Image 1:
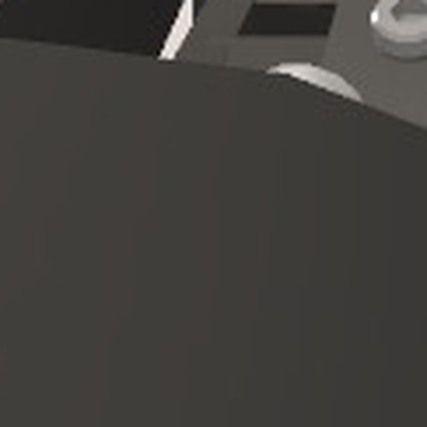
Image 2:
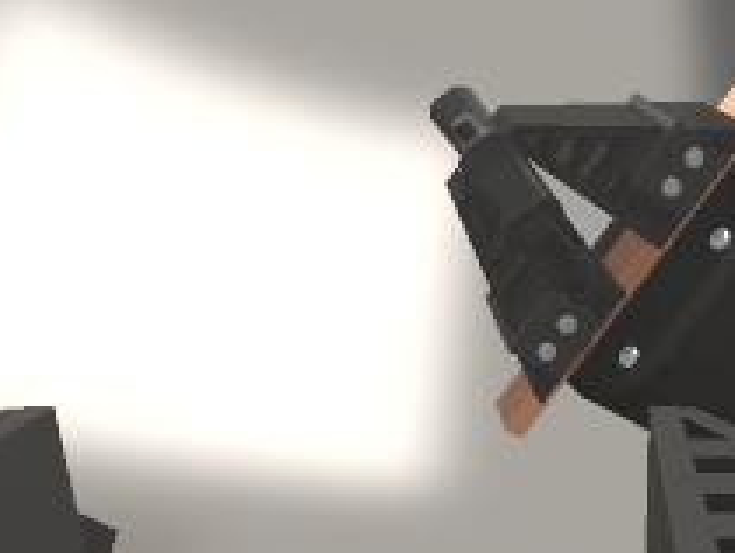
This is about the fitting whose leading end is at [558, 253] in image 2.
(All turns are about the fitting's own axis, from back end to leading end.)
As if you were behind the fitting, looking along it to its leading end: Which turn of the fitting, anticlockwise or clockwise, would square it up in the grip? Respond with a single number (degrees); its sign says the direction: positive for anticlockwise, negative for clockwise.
-18.0
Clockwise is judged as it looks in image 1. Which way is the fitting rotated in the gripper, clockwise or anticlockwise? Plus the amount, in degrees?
18.0° anticlockwise
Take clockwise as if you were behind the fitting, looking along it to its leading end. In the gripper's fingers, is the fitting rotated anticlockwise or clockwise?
anticlockwise
